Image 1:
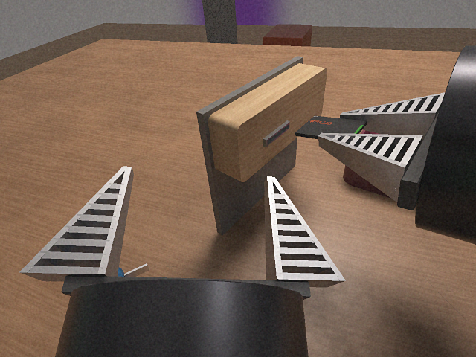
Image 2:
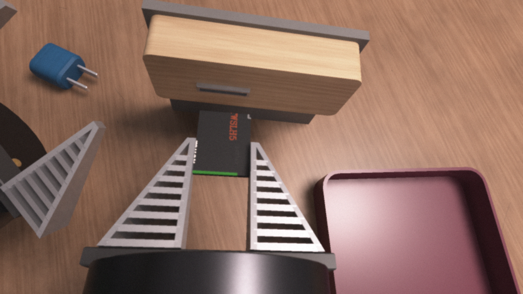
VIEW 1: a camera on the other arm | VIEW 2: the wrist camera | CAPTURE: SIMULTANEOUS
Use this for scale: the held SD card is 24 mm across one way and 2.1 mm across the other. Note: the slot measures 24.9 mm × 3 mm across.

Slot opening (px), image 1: (278, 134)
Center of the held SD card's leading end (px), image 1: (305, 125)
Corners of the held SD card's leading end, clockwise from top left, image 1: (294, 132), (314, 115), (314, 118), (295, 135)
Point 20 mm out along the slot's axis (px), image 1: (305, 143)
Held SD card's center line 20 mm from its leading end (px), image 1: (337, 129)
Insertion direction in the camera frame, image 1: [-0.77, -0.37, 0.52]
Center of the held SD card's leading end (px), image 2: (225, 113)
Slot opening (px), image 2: (223, 92)
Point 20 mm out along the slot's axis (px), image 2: (219, 127)
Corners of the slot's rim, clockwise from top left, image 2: (199, 88), (246, 93), (246, 96), (199, 91)
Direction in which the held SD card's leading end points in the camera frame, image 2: [0.00, -0.88, 0.48]
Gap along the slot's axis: 17 mm
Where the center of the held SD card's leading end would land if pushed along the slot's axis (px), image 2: (228, 82)
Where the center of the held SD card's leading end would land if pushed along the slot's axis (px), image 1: (281, 117)

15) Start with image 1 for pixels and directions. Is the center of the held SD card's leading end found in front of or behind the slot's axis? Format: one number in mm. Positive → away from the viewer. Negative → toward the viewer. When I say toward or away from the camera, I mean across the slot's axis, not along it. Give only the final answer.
-4

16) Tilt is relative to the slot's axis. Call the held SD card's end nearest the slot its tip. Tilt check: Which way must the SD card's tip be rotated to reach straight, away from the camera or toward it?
The tip must be rotated 4° toward the camera.

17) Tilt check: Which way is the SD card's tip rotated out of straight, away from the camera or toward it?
The tip is rotated 4° away from the camera.

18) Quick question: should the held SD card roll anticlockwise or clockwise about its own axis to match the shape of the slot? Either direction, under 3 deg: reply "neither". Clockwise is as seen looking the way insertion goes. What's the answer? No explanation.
neither
